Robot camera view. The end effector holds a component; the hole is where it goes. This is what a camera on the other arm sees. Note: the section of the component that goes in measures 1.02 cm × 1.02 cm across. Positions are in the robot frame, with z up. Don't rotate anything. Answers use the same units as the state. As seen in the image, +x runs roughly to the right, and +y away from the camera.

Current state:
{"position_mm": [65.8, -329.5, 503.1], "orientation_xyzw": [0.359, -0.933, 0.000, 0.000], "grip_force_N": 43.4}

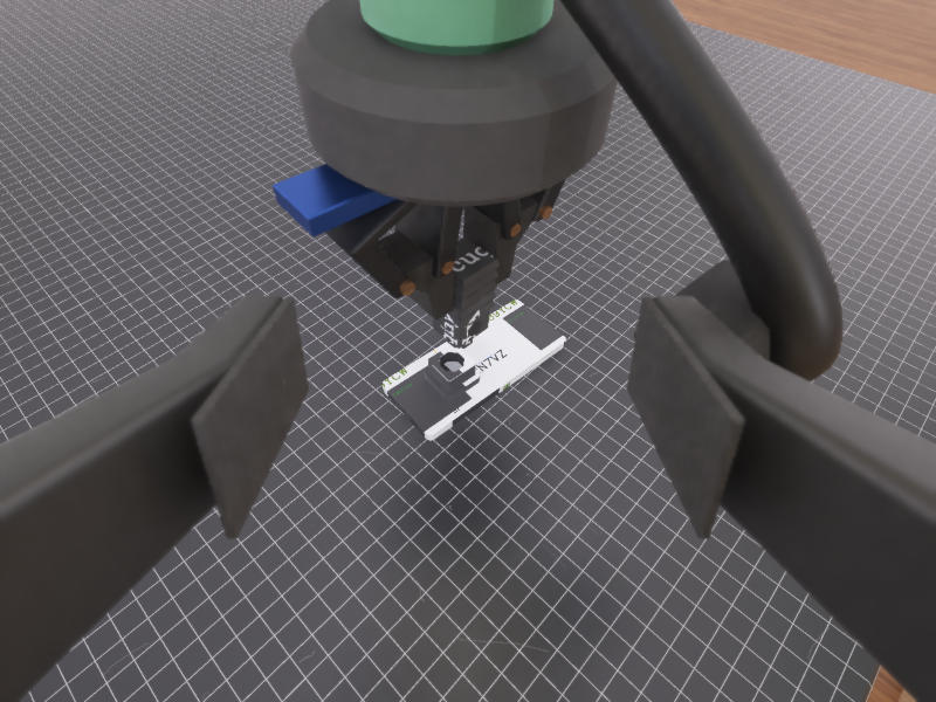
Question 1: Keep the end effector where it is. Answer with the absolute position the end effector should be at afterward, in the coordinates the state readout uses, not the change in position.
[65.8, -329.5, 503.1]
